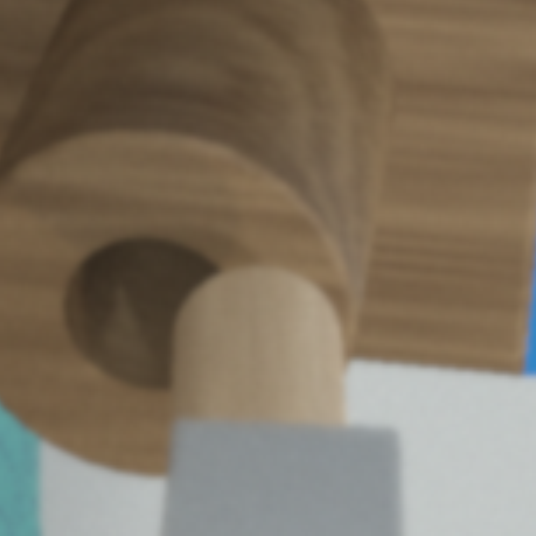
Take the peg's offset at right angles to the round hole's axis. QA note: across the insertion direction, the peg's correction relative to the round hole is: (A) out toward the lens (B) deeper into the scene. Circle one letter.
B
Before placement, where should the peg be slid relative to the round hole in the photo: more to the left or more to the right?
It should be slid more to the left.
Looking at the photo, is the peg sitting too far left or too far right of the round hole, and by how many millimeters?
Too far right, 5.8 mm
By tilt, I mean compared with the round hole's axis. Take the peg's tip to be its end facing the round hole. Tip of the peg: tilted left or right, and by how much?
Left by 7.0°
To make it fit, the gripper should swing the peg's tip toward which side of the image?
Right
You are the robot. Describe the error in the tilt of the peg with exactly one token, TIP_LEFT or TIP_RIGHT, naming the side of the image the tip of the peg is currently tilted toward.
TIP_LEFT
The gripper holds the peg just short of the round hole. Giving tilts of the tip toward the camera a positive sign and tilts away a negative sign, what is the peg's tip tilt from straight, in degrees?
-4.7°
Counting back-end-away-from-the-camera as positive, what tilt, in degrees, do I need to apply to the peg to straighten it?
4.7 degrees
